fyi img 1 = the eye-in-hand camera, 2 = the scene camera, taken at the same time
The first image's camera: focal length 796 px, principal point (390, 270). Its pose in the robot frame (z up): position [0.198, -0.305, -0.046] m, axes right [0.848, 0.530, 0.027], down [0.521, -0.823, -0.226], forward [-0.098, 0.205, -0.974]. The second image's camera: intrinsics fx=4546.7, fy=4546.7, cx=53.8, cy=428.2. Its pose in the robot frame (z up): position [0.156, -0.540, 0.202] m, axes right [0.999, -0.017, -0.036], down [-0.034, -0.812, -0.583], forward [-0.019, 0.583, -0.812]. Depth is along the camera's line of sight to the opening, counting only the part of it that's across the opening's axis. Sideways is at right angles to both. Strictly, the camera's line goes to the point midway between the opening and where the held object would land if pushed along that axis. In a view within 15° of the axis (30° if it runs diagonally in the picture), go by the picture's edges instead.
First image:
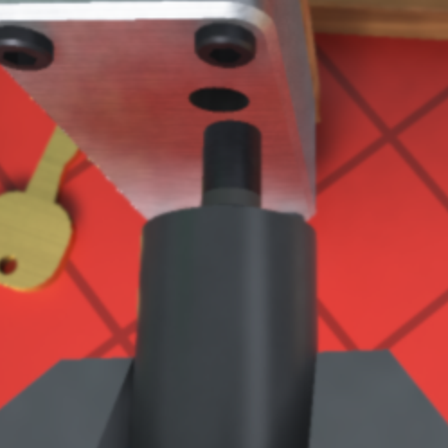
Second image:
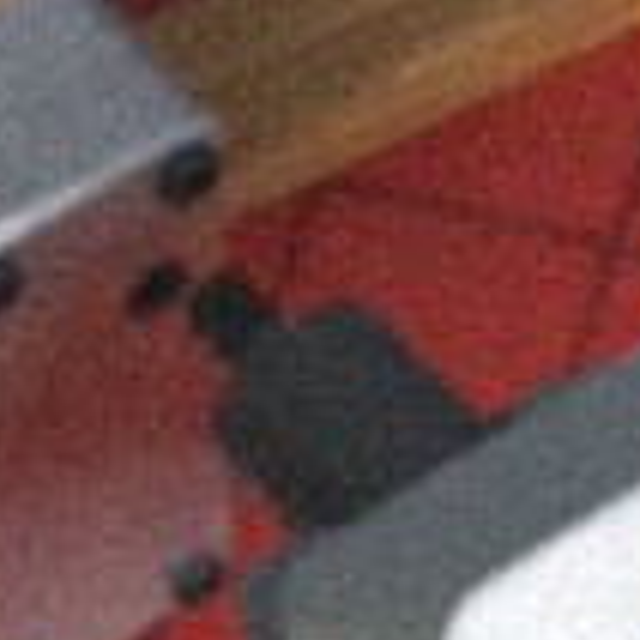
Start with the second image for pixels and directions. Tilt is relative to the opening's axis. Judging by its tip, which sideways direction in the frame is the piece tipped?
Left

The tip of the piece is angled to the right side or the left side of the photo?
It is angled to the left side.

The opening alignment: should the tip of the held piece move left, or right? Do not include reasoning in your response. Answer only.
Left

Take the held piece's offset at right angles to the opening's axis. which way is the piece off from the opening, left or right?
right

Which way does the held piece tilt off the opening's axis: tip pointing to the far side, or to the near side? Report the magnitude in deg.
3 degrees to the far side

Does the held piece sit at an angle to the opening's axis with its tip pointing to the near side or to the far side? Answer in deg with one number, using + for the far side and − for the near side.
3

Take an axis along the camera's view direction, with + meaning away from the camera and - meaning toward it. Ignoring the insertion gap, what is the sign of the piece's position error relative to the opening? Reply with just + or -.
-

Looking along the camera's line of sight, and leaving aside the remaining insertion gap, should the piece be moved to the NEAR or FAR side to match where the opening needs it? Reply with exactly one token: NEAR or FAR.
FAR

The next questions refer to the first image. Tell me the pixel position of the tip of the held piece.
(232, 132)

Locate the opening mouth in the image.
(219, 100)

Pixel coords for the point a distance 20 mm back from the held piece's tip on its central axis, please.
(229, 289)

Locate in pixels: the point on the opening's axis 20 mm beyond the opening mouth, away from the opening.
(216, 250)

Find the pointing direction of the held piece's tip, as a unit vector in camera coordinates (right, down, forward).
[-0.04, -0.96, 0.28]

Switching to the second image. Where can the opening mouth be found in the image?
(156, 289)

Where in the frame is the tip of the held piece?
(212, 297)

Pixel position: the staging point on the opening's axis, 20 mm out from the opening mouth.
(281, 428)

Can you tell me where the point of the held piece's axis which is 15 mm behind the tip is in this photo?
(308, 395)

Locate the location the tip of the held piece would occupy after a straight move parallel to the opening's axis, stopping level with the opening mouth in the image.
(176, 257)

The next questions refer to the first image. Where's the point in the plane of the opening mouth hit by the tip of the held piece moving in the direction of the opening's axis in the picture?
(233, 88)
